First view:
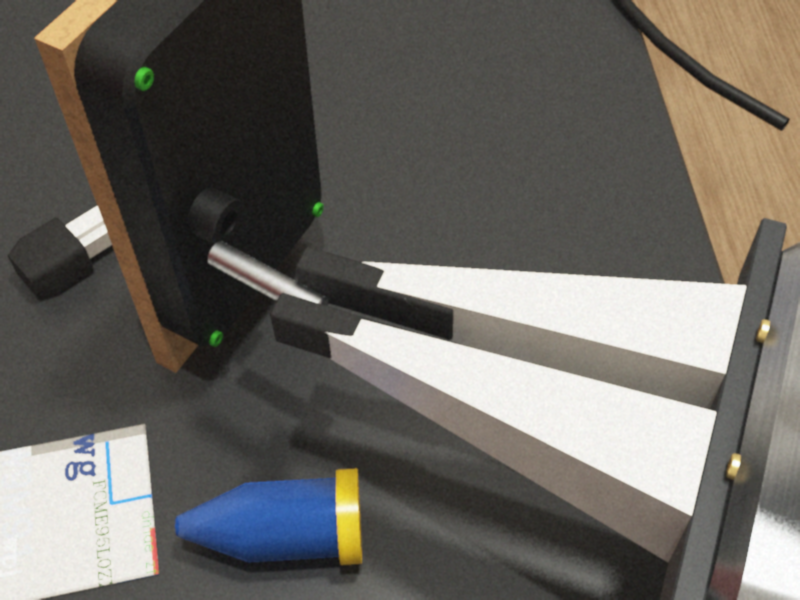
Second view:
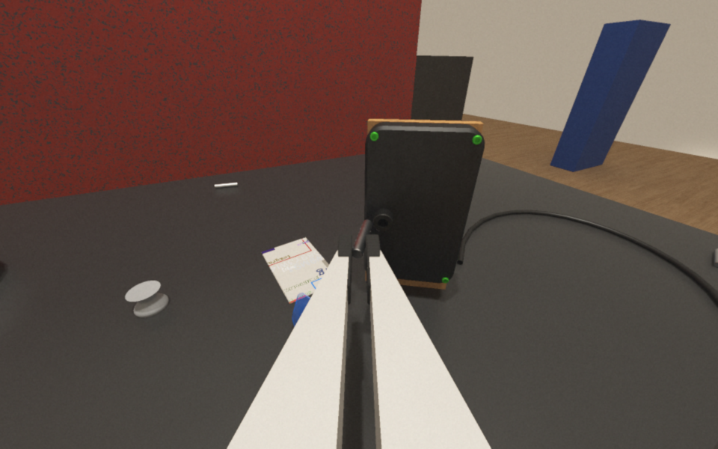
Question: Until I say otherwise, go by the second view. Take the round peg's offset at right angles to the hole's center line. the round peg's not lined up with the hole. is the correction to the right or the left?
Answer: to the right
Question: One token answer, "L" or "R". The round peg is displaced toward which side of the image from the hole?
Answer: L
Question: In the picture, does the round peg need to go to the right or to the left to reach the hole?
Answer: It needs to go to the right.
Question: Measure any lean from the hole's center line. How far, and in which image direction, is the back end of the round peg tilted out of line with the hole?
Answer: 3° to the left
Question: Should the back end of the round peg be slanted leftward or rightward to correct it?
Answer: It should be slanted rightward.
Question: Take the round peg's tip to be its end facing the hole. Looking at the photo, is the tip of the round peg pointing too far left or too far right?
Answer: It's pointing too far right.
